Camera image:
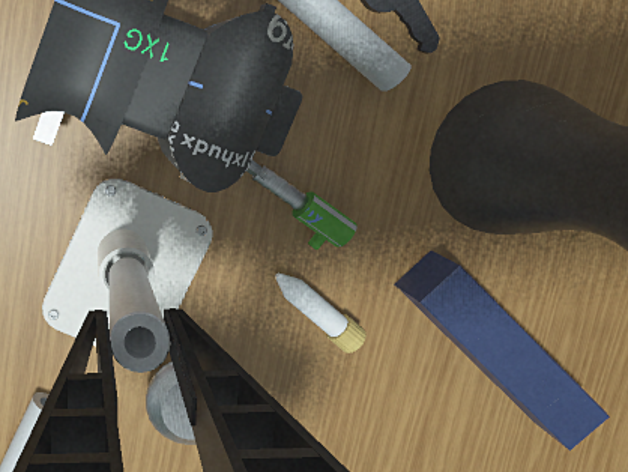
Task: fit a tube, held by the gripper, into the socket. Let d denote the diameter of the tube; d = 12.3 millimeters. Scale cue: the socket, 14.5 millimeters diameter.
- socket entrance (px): [126, 274]
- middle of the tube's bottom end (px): [127, 276]
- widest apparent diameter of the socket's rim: 44 px
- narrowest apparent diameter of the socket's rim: 41 px
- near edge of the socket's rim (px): [122, 254]
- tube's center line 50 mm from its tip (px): [134, 314]
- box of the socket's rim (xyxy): [105, 253, 148, 295]
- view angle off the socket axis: 20.6°
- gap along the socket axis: 0.29 cm
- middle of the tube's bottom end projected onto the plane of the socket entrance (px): [126, 273]
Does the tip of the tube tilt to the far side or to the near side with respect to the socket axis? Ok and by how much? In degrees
far side, 10.1°
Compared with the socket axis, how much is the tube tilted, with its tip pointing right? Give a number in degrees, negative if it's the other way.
0.3
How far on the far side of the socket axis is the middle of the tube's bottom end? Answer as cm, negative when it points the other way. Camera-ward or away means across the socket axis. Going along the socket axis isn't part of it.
-0.05
